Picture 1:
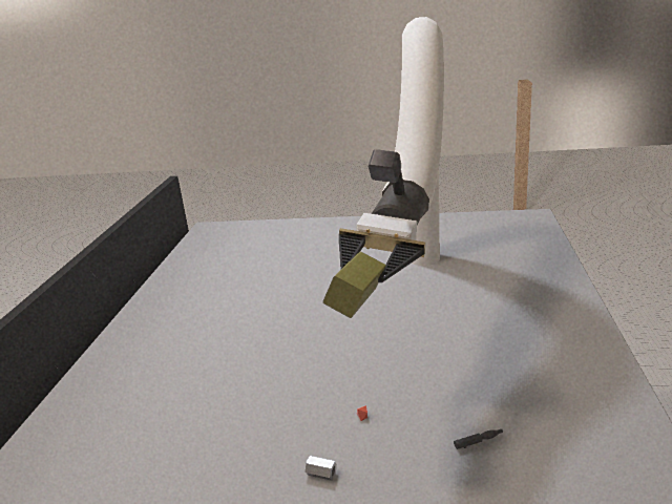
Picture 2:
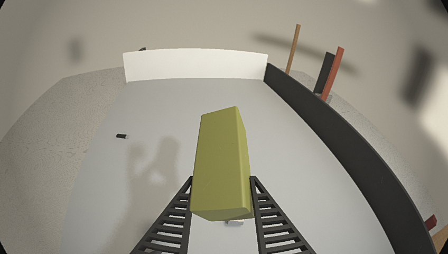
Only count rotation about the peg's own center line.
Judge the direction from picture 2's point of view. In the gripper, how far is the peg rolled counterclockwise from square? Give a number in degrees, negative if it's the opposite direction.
19
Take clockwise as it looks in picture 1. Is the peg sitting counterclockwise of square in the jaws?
No
